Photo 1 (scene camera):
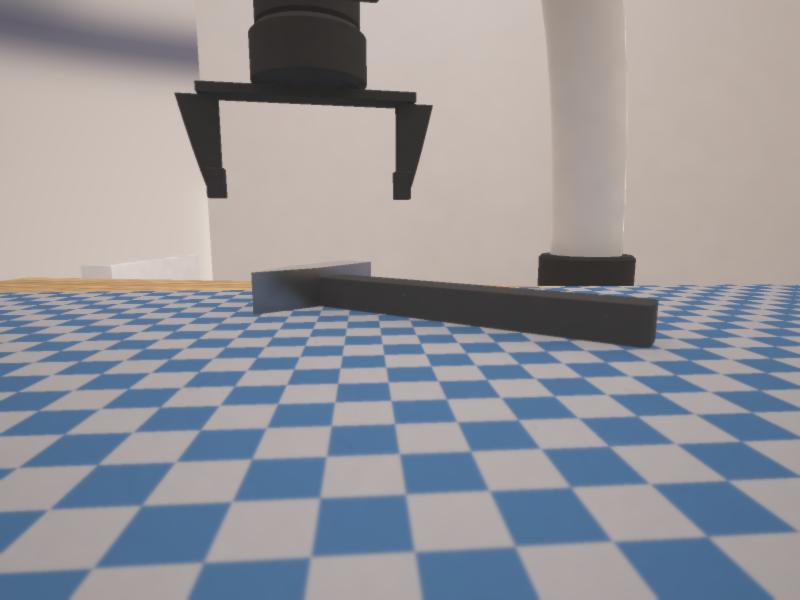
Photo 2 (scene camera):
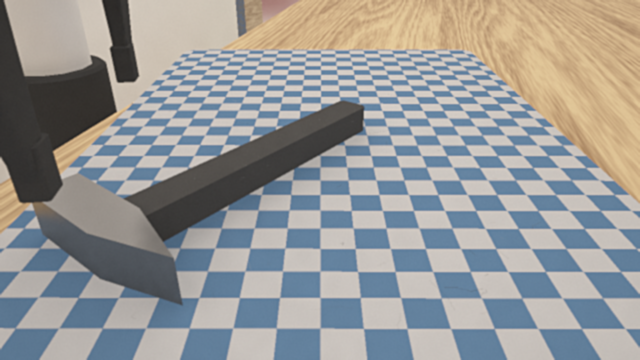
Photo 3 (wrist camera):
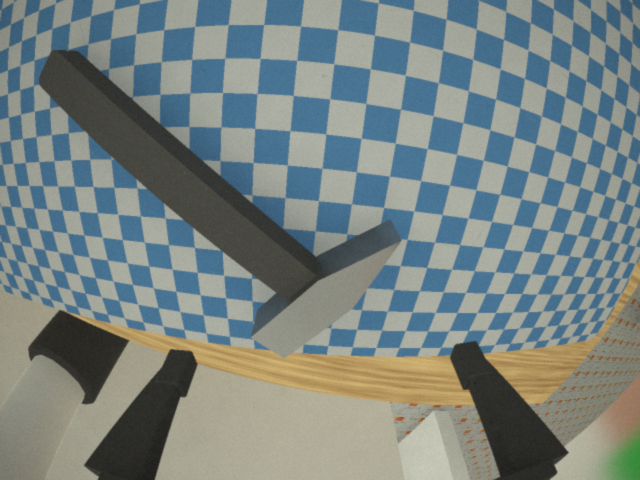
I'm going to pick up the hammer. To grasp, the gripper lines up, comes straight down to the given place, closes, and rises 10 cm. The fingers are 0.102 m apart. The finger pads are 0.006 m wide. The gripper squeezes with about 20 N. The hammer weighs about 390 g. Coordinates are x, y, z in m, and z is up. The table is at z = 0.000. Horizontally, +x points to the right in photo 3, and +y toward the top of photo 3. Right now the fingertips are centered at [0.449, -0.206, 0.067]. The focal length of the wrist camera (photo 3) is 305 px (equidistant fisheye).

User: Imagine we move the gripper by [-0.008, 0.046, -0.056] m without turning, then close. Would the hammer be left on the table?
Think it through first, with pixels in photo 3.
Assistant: Open fingertips: [197, 200] and [412, 193]
Their height above the table: 0.011 m
Way in: a finger hits the hammer at [191, 214].
Answer: Yes
